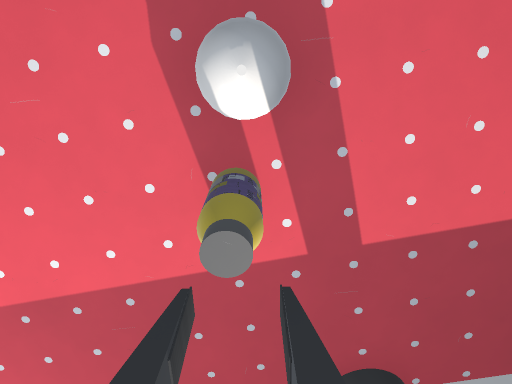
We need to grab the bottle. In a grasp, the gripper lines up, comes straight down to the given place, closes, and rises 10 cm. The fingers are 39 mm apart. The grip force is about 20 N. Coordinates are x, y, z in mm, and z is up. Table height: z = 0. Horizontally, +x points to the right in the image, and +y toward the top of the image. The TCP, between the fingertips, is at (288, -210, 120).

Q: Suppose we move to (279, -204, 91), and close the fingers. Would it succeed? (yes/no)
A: yes
